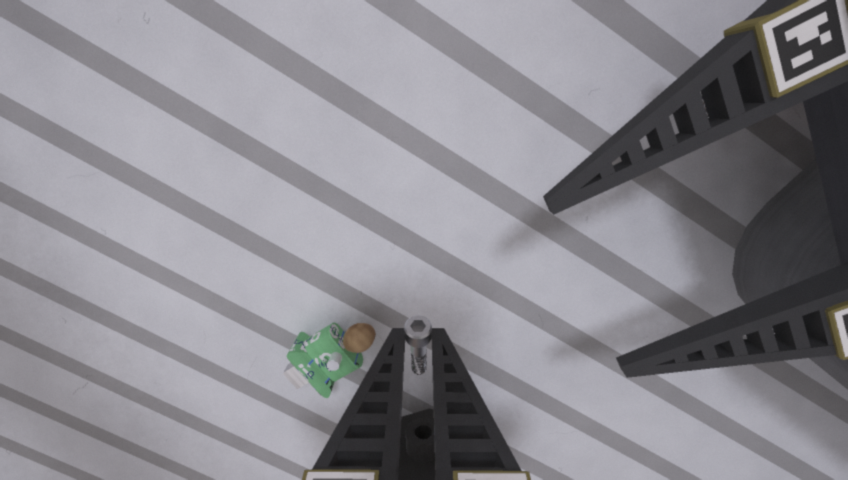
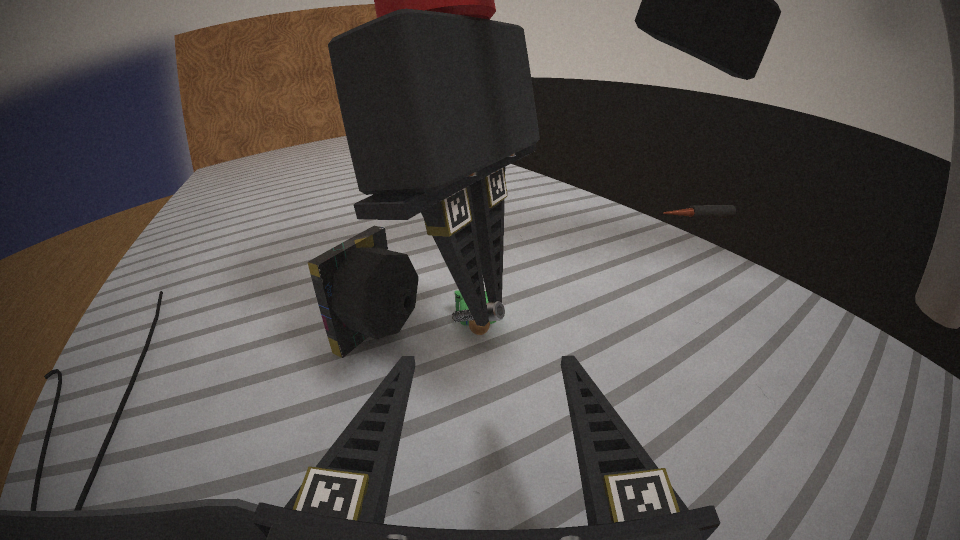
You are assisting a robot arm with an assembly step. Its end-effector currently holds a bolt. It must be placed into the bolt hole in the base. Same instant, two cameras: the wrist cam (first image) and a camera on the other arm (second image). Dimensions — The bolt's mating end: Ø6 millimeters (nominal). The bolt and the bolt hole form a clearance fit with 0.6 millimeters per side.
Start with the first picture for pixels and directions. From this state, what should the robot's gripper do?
Swing the bolt's tail end 25° farther from the camera, pivoting on its tip. Move the bolt 1.0 mm right and 1.0 mm closer to the camera. Then push it straight in.
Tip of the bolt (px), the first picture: (419, 368)
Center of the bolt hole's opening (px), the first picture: (423, 430)
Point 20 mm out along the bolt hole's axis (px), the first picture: (422, 390)
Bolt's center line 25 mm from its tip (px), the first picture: (418, 332)
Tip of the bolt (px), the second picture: (455, 316)
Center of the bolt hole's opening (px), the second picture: (408, 302)
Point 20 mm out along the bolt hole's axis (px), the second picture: (438, 311)
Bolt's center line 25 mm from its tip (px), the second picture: (493, 311)
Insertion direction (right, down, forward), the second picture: [-0.88, -0.20, 0.43]
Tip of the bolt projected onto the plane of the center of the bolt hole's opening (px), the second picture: (410, 303)
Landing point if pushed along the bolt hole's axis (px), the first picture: (420, 428)
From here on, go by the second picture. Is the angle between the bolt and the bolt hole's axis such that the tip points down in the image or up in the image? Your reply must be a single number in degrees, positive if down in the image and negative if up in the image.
+18
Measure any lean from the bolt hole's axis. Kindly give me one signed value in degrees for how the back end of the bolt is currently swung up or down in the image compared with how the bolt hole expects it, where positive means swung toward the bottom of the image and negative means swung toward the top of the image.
-18°
